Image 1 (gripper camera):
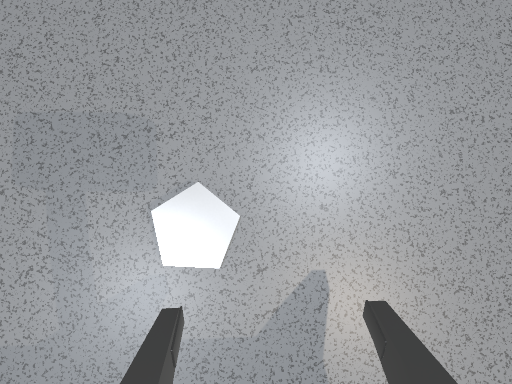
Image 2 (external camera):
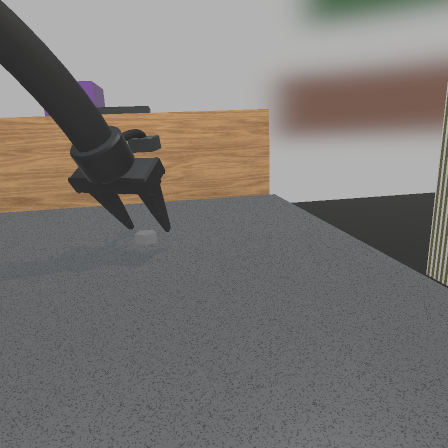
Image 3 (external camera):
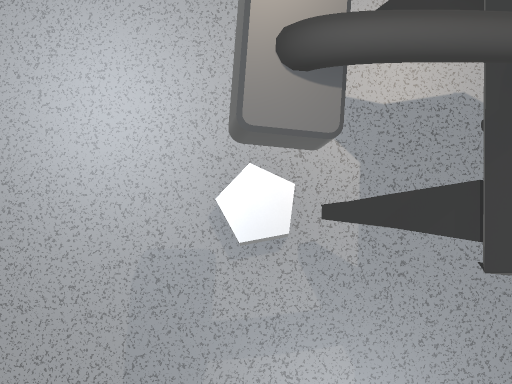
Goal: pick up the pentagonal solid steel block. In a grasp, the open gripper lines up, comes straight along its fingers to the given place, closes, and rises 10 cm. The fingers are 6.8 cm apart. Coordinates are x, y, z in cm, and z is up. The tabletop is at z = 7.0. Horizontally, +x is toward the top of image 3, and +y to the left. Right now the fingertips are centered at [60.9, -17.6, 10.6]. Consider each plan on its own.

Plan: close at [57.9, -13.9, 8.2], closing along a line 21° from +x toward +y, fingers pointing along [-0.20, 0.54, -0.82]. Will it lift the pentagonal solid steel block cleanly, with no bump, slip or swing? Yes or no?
Yes

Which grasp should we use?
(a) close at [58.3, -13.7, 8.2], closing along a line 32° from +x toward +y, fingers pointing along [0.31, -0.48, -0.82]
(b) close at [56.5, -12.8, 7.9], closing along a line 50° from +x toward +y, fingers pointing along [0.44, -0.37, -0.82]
(a)

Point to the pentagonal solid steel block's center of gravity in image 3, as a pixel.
[257, 206]

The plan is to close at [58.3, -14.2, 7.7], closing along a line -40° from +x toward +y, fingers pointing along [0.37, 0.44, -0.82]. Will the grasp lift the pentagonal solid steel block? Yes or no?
Yes

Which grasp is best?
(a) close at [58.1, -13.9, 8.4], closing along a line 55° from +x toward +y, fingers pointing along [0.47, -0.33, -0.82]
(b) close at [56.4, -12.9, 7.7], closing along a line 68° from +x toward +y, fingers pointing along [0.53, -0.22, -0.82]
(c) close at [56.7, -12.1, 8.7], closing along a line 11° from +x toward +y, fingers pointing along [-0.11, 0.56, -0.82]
(a)

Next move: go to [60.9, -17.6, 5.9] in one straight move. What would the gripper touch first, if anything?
The table
